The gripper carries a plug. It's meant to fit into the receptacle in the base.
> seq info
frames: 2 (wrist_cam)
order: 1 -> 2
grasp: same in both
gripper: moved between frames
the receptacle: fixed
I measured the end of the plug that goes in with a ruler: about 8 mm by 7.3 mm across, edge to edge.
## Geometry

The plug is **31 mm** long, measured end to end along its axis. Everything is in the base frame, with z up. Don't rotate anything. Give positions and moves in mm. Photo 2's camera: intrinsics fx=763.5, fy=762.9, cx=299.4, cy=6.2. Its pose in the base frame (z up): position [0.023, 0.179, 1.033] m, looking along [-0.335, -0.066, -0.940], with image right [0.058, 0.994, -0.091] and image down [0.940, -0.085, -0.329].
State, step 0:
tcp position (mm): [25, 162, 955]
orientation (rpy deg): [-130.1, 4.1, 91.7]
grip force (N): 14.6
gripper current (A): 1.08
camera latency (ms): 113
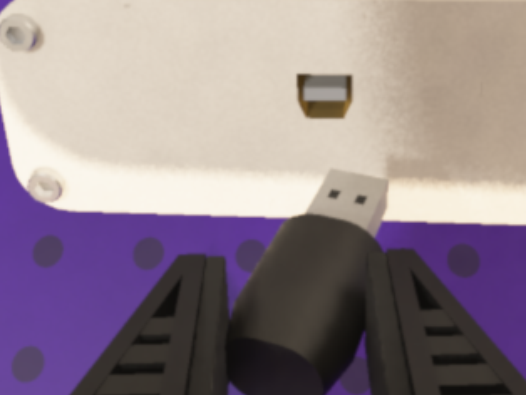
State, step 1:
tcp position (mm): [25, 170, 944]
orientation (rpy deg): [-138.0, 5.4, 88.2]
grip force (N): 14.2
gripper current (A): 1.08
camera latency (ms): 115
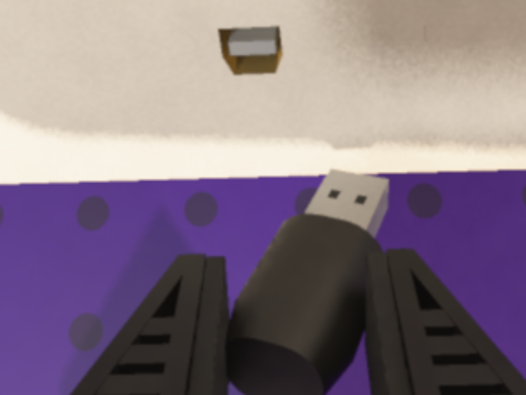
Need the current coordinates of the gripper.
[25, 170, 944]
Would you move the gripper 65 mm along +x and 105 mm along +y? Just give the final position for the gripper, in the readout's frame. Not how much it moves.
[90, 275, 944]
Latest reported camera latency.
115 ms
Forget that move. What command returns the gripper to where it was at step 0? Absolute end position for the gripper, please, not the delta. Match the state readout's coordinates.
[25, 162, 955]
